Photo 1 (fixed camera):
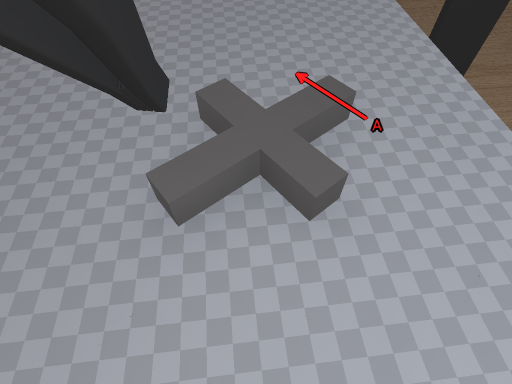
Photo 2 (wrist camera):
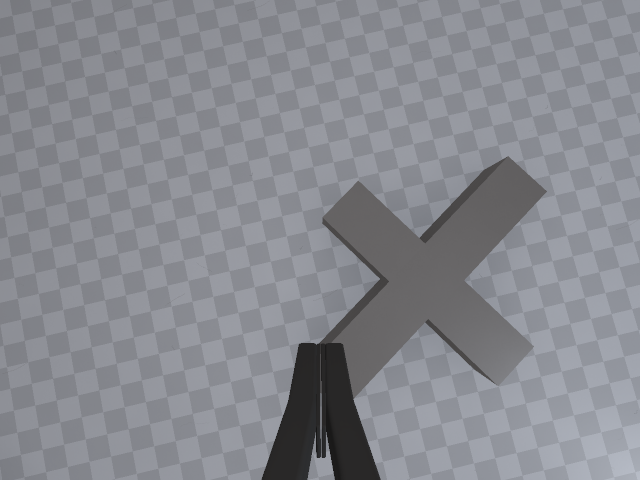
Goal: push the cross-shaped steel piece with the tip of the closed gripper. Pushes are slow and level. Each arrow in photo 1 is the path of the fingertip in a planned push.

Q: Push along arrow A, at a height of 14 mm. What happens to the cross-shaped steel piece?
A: It slides, and turns counterclockwise by about 35° (seen from above).

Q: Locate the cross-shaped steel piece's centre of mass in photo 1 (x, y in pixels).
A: [262, 141]
